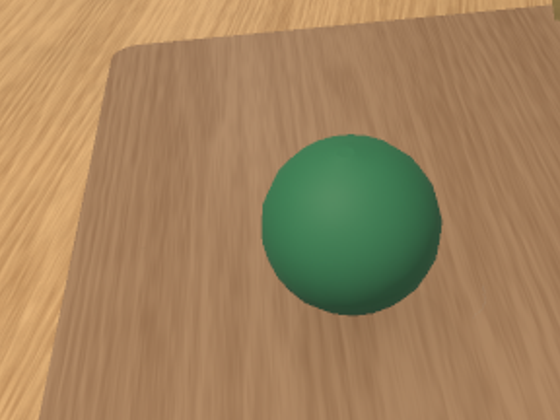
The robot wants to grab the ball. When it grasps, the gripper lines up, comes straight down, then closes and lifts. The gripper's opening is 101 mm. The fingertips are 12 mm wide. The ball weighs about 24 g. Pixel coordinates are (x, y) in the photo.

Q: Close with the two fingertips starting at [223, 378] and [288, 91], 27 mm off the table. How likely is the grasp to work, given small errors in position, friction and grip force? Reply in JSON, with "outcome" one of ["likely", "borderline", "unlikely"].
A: {"outcome": "unlikely"}
